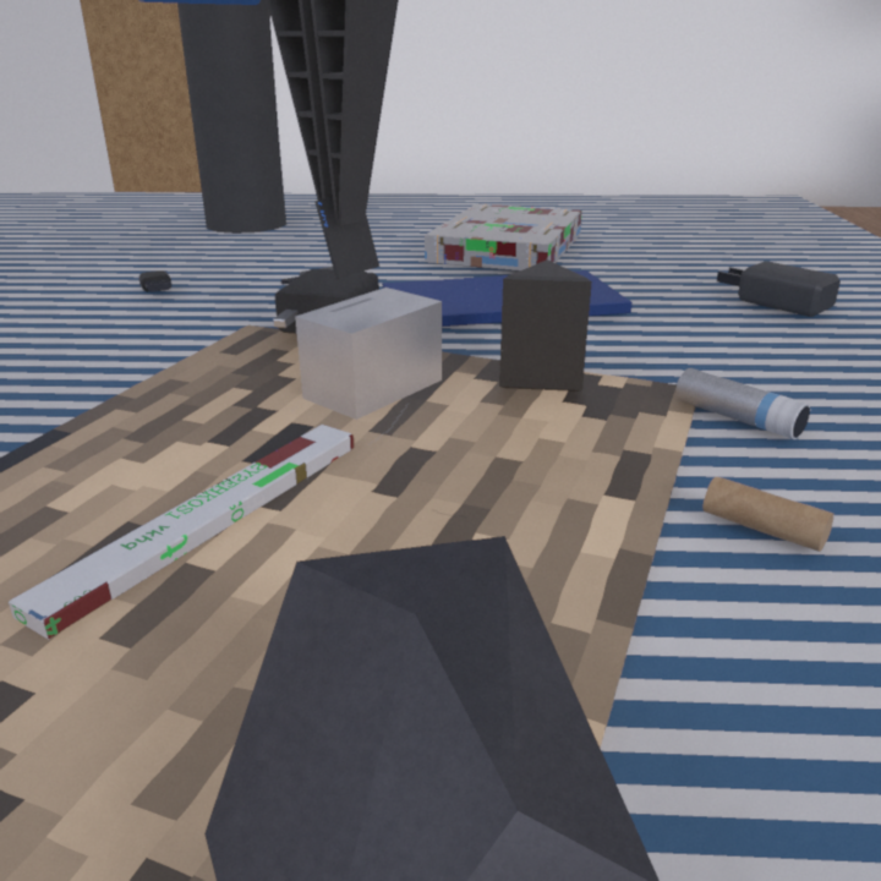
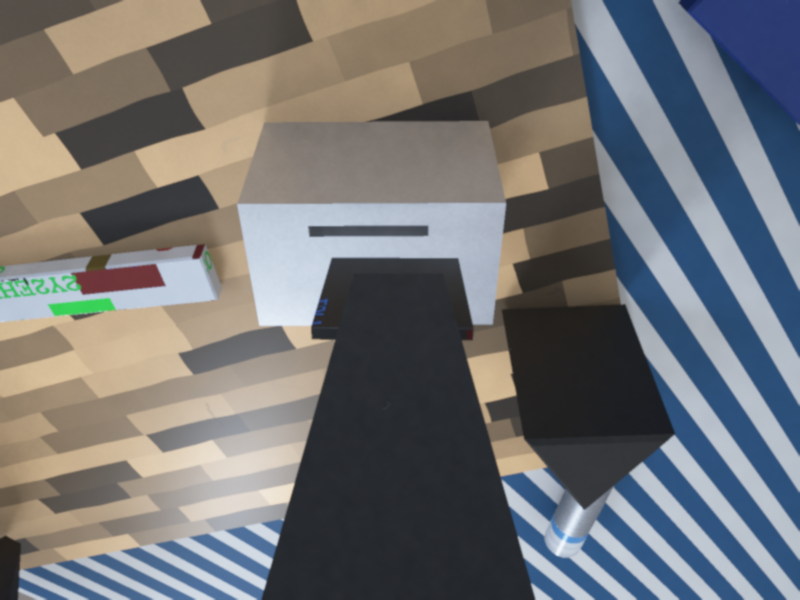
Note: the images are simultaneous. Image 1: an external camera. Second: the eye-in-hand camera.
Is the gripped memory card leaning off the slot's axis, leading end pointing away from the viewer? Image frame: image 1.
No
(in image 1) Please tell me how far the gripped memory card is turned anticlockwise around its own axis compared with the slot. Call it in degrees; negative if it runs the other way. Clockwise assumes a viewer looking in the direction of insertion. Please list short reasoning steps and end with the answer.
Across its leading end, its midline runs from (337, 279) to (378, 267)
Matched to the slot, that would run from (337, 279) to (378, 267)
So it's rolled about 0°
Answer: 0
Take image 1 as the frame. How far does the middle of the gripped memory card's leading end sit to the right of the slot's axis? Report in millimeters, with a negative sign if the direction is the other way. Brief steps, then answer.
Leading end at (358, 273), slot at (352, 304)
Gap along the axis ≈ 12.3 mm
Pushed straight in, it lands at (359, 301)
Its miss has a component of 7.5 px to the right
Scale that way ≈ 2.36 px/mm
Offset = 7.5 / 2.36 = 3.2 mm
Answer: 3.2
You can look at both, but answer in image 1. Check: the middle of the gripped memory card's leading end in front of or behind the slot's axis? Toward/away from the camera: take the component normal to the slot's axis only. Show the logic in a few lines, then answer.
Image 1: leading end at (358, 273), slot at (352, 304)
Image 2: leading end at (395, 262), slot at (368, 231)
Let g be the gap along the axis, d the offset away from image 1's camera, and s the offset to the right in image 1
s ≈ 3.2 mm
In image 1 it looks 13.1 mm out along the axis: 0.95 g + 0.3 d = 13.1
In image 2 it looks 5.6 mm out along the axis: 0.56 g - 0.64 d + 0.52 s = 5.6
Solving: g = 12.3 mm, d = 4.6 mm
Answer: Behind
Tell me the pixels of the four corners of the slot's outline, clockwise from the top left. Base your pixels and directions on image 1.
(329, 311), (370, 297), (375, 298), (333, 312)
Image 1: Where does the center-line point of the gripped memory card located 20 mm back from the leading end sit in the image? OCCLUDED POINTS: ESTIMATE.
(345, 225)
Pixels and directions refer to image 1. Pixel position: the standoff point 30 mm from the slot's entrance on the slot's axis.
(348, 233)
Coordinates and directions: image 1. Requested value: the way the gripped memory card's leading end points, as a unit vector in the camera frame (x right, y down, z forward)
[0.24, 0.93, 0.27]
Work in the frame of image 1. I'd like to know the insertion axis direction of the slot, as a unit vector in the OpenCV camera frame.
[0.01, 0.89, 0.46]
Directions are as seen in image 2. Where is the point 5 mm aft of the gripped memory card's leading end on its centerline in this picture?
(394, 271)
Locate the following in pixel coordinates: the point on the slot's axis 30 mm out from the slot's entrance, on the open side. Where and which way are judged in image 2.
(362, 330)
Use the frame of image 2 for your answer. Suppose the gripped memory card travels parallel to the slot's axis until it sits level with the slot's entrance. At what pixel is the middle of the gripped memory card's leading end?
(395, 226)
